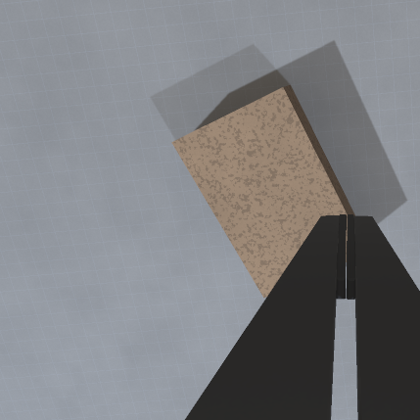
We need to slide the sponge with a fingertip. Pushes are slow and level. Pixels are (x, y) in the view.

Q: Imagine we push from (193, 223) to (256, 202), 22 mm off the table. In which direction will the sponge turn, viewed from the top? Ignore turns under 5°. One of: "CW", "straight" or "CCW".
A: straight
